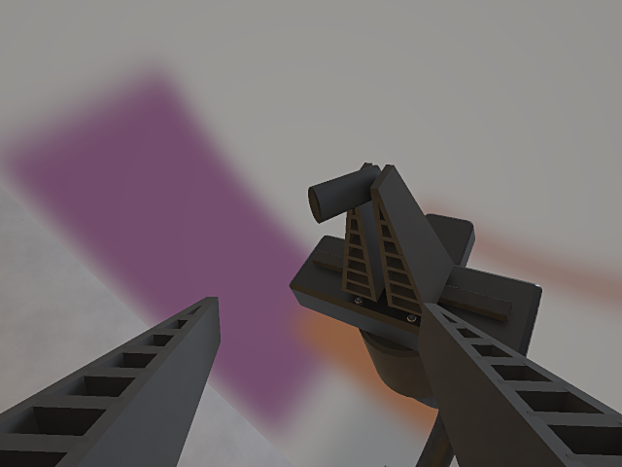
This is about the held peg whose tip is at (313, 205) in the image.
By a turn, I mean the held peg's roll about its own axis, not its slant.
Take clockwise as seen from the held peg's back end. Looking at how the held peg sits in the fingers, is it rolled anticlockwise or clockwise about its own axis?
Clockwise
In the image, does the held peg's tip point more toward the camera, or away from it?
Toward
